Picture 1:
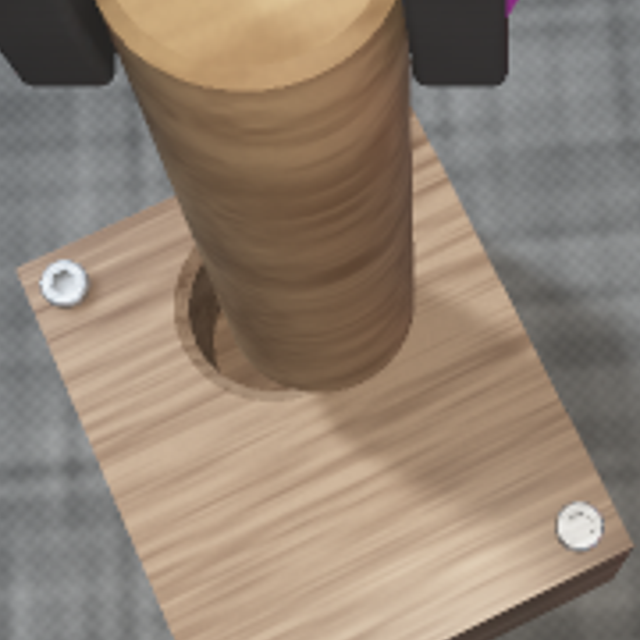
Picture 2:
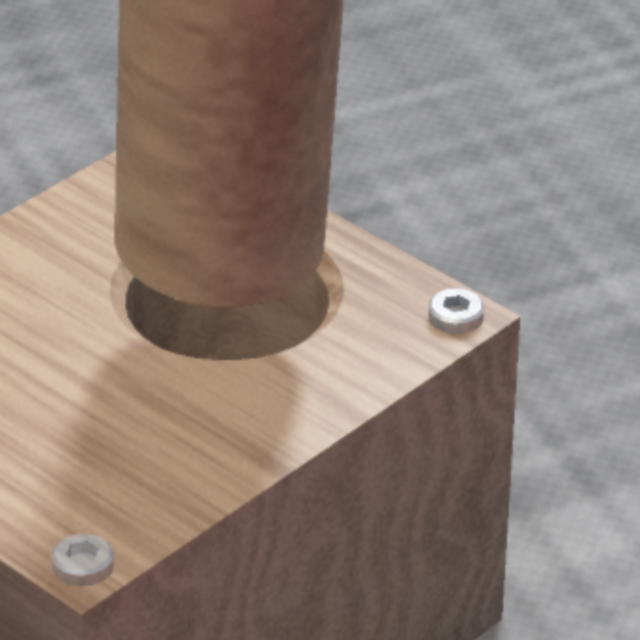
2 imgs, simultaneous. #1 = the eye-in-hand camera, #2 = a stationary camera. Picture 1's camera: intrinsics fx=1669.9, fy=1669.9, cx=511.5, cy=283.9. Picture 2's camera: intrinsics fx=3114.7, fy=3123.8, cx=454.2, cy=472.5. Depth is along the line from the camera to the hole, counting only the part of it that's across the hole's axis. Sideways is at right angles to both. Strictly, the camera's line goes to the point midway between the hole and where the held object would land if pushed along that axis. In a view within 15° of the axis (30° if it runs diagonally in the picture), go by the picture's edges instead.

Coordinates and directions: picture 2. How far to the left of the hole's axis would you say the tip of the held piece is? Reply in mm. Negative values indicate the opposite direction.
0.9

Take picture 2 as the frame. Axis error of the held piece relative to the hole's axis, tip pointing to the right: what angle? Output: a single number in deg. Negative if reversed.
-3

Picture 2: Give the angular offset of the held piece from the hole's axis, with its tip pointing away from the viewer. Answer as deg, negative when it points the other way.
2

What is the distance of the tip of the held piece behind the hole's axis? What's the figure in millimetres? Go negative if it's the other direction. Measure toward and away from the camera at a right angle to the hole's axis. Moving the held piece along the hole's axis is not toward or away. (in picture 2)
-8.6

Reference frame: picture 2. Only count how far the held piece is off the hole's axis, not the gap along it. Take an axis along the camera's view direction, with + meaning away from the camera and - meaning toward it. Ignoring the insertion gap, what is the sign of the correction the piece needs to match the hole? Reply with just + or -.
+
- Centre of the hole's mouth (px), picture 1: (275, 301)
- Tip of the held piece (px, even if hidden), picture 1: (321, 304)
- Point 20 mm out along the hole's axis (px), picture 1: (253, 262)
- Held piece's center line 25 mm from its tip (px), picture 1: (309, 243)
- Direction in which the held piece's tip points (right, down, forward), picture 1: [-0.05, 0.30, 0.95]
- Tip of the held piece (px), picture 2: (219, 248)
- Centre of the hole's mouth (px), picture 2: (227, 288)
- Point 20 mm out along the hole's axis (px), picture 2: (224, 150)
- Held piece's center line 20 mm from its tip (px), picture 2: (226, 107)
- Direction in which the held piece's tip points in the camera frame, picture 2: [-0.09, 0.74, 0.67]
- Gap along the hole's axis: 12.1 mm
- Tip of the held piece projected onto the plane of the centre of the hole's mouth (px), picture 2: (220, 331)
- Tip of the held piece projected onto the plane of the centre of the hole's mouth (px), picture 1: (331, 326)

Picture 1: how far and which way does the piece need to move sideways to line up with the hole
5.4 mm left

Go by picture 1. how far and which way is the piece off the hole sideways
5.4 mm right
